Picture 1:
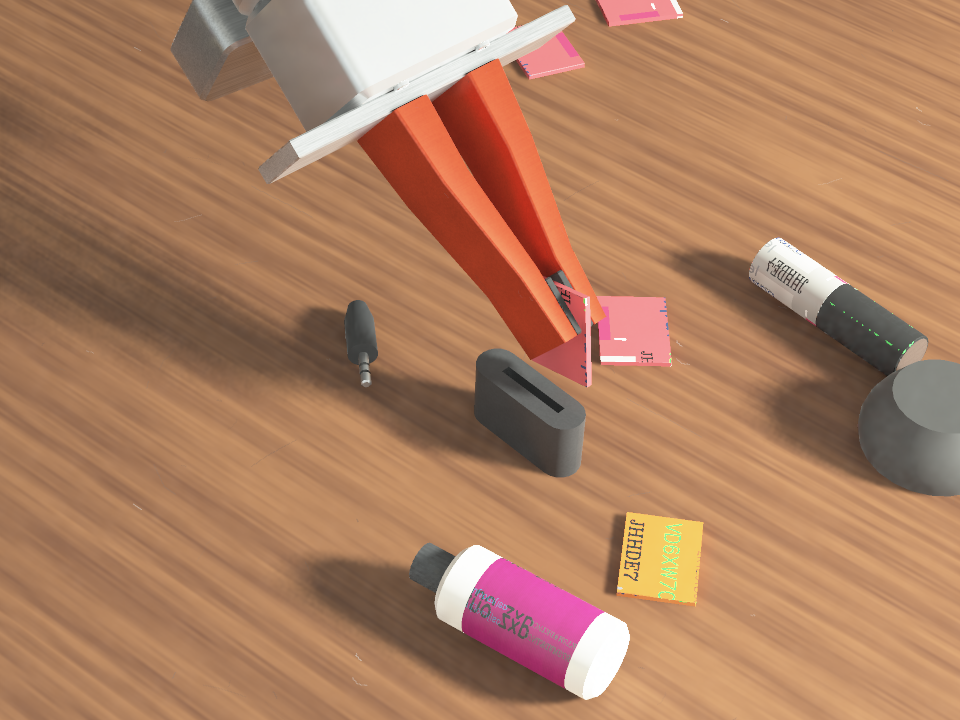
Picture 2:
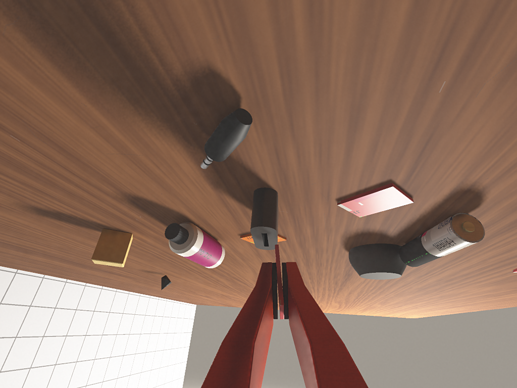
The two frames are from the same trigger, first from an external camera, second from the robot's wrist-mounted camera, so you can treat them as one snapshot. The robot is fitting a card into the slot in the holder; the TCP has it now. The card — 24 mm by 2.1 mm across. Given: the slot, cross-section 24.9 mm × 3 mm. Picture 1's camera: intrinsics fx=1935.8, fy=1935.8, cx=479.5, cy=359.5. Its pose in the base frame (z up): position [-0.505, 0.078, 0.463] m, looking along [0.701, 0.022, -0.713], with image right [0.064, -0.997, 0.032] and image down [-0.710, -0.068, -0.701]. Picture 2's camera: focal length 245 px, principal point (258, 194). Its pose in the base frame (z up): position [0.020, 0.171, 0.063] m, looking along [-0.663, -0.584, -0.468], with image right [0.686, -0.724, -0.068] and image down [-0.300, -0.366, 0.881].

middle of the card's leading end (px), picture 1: (561, 373)
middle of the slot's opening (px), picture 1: (533, 389)
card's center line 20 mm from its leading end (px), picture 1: (559, 318)
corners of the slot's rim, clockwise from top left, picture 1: (501, 371), (508, 366), (564, 408), (558, 413)
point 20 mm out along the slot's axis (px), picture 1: (536, 345)
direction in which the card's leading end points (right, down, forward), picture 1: [0.05, 0.85, 0.53]
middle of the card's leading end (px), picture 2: (277, 254)
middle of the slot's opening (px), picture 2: (265, 240)
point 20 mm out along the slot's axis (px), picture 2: (263, 275)
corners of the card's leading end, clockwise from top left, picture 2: (274, 244), (278, 244), (279, 263), (275, 263)
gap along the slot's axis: 6.7 mm
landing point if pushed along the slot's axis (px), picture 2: (277, 243)
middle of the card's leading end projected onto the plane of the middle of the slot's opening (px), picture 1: (560, 387)
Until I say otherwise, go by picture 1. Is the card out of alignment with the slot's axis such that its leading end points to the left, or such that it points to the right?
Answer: right
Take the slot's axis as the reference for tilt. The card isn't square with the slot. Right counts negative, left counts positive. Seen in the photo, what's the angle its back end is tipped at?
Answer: 6°
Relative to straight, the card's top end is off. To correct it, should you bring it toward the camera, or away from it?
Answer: toward
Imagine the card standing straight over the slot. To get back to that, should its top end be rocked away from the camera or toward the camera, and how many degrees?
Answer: Toward the camera, 13 degrees.
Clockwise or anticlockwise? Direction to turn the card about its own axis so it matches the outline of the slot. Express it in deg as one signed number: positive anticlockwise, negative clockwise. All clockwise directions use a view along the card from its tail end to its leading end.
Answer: 0
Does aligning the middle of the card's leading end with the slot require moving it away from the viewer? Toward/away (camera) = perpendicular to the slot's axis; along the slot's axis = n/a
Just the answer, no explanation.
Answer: no
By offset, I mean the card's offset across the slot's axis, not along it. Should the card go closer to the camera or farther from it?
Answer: Closer
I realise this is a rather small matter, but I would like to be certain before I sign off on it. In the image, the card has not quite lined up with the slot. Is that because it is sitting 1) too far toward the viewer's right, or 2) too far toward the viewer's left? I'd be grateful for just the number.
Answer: 1
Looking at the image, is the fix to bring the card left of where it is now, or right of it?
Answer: The fix is to bring it left.
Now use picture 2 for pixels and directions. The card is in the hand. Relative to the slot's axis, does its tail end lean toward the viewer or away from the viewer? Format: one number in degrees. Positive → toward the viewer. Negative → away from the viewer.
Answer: 13
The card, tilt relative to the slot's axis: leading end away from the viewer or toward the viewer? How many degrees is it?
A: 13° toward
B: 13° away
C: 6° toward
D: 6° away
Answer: B
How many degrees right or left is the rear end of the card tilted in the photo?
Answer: 6° right.
